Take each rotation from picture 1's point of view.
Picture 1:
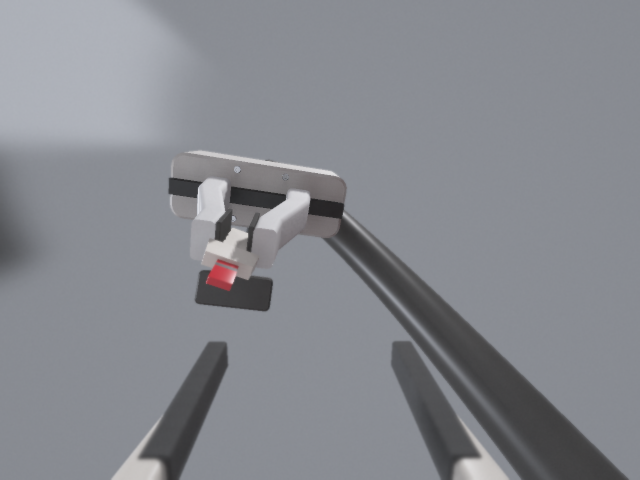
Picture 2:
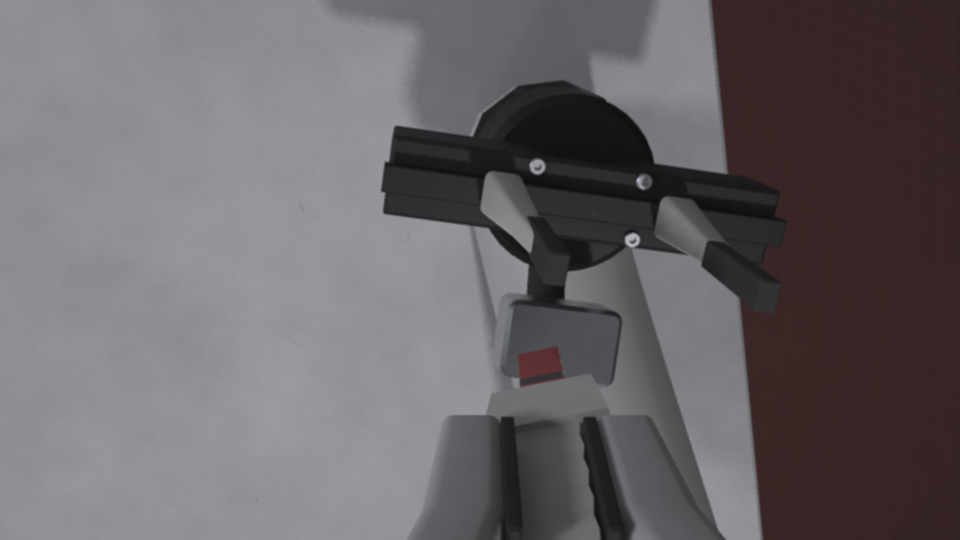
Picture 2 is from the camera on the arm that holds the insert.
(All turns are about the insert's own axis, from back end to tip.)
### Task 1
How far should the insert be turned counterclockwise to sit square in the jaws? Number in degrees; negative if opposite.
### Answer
13
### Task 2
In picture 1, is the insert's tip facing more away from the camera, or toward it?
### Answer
toward
